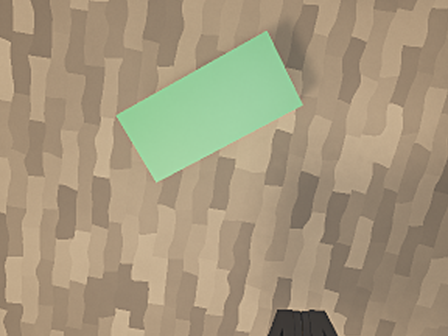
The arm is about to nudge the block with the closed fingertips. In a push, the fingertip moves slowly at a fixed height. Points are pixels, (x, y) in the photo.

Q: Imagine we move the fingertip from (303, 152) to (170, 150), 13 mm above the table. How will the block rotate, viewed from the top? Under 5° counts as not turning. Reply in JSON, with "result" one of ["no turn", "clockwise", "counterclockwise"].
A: {"result": "clockwise"}
